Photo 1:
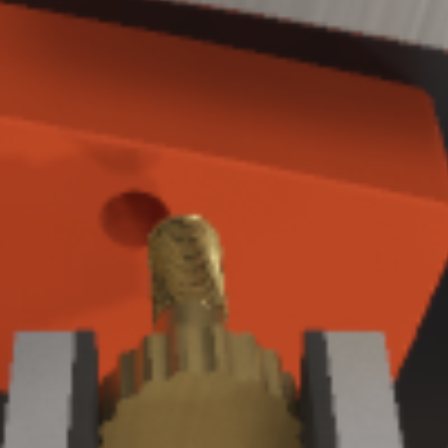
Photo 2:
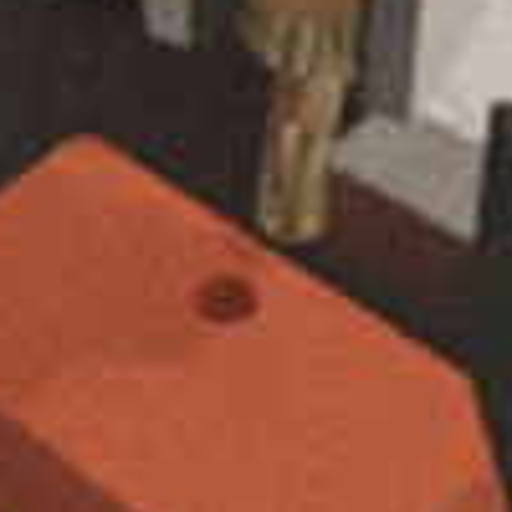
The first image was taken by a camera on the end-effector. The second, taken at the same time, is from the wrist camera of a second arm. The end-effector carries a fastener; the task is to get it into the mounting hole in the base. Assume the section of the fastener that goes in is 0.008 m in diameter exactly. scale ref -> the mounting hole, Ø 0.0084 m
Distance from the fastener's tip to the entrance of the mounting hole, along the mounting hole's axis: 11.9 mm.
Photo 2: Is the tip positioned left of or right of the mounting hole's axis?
right
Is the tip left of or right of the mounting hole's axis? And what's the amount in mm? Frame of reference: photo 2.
right, 7.5 mm
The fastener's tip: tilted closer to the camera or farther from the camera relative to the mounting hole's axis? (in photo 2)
closer
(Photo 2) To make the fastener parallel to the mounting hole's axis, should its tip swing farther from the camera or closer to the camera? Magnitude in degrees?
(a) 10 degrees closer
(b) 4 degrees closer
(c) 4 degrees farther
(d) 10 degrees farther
c
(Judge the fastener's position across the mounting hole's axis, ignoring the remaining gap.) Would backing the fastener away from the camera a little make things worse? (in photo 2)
Yes
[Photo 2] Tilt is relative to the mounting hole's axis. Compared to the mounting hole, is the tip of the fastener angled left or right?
Left.
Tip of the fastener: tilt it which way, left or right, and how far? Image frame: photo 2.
4° to the right
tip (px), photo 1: (183, 242)
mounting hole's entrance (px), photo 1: (135, 219)
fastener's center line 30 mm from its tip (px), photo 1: (197, 411)
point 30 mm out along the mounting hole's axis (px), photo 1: (130, 392)
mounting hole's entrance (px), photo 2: (225, 299)
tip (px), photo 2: (289, 220)
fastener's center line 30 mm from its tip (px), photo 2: (316, 23)
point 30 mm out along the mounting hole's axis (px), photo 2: (230, 122)
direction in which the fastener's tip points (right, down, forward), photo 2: [-0.06, 0.85, 0.53]
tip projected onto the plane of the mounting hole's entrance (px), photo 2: (285, 287)
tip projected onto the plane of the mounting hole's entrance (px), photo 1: (182, 181)
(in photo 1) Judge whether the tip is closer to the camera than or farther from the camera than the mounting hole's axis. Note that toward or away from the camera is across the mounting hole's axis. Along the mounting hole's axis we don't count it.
closer
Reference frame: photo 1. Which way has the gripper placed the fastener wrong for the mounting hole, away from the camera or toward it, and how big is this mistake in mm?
Toward the camera, 5.7 mm.
